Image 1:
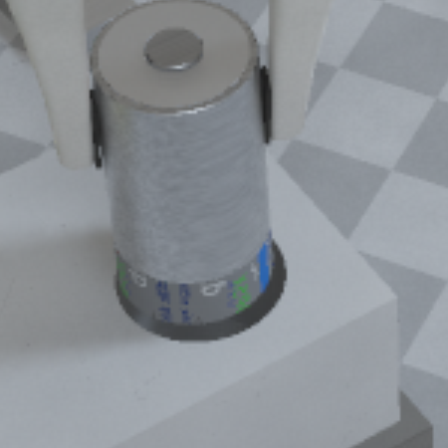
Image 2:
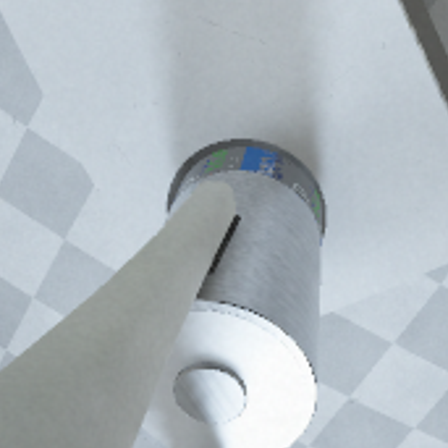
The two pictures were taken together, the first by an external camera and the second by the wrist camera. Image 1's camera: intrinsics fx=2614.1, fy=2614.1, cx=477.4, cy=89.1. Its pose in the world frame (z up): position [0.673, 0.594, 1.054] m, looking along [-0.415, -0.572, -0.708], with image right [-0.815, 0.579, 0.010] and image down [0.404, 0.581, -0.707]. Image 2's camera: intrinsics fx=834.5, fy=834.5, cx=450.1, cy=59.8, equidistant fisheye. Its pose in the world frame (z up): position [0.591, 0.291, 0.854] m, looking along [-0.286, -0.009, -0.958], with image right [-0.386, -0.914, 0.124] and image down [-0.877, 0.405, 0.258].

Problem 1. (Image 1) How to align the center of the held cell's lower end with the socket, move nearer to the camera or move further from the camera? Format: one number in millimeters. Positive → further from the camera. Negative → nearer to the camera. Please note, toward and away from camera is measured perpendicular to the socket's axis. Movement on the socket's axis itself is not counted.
-0.7
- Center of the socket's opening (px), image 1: (200, 276)
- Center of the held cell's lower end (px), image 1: (195, 266)
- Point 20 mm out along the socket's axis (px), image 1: (193, 195)
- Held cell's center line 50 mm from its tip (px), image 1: (174, 53)
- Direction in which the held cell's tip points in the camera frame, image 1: [-0.01, 0.71, 0.71]
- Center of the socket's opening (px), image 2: (245, 214)
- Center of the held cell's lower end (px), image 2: (248, 215)
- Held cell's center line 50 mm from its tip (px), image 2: (211, 390)
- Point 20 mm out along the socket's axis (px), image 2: (233, 269)
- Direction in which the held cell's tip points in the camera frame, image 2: [-0.12, -0.26, 0.96]
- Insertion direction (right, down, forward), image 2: [-0.12, -0.26, 0.96]
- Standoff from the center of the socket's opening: 1.8 mm
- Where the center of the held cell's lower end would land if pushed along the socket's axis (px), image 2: (249, 211)
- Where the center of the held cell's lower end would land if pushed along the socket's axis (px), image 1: (196, 273)
